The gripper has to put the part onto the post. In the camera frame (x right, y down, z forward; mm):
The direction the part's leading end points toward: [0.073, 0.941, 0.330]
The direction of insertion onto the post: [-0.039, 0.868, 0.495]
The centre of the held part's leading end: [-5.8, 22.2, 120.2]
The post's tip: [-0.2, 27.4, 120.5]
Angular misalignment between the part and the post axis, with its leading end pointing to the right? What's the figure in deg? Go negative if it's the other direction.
6.4
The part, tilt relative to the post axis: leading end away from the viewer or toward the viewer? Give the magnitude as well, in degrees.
Toward, 10.4°
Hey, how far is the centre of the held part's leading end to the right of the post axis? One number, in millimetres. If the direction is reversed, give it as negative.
-6
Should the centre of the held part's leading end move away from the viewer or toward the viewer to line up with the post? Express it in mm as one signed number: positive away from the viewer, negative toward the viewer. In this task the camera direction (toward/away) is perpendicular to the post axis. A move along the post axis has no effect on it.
-2
